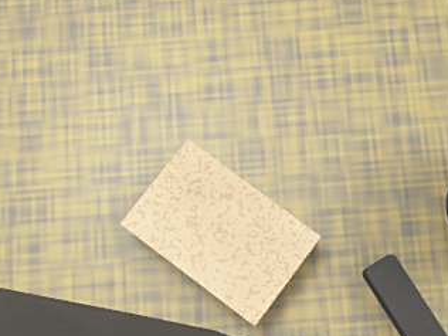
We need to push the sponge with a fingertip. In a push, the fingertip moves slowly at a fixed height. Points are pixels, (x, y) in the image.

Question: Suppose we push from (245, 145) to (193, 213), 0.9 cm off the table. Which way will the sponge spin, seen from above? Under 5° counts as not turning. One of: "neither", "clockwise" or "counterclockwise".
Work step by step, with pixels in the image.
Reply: In the image, it goes mostly down.
The center of mass is at (222, 233).
The push's line passes left of the center of mass.
Pushing down, left of the center of mass, turns it counterclockwise.
Answer: counterclockwise
